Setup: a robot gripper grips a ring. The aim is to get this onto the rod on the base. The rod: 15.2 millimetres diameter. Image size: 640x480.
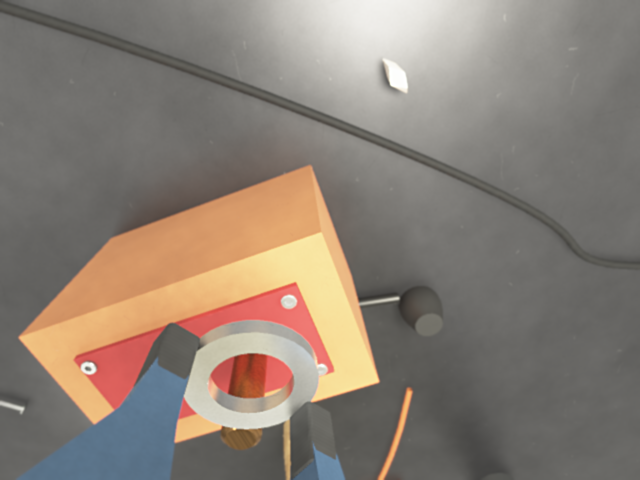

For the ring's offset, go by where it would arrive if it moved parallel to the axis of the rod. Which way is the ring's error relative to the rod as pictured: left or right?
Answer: Right
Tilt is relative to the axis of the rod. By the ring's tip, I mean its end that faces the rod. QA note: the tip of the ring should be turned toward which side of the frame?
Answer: Right
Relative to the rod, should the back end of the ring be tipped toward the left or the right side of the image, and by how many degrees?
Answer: Toward the left side, 4 degrees
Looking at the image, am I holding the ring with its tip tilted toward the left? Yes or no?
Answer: Yes
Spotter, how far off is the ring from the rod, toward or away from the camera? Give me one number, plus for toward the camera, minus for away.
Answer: +44 mm
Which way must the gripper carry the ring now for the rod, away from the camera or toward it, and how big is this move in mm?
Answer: Away from the camera, 44 mm.
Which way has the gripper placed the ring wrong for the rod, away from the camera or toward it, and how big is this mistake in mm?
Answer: Toward the camera, 44 mm.
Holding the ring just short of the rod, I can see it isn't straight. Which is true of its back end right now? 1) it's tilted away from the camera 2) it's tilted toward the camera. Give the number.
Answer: 1
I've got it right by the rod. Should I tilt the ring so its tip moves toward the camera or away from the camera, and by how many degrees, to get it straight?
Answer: Tip away from the camera, 3°
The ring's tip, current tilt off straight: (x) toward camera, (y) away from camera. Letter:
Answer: x
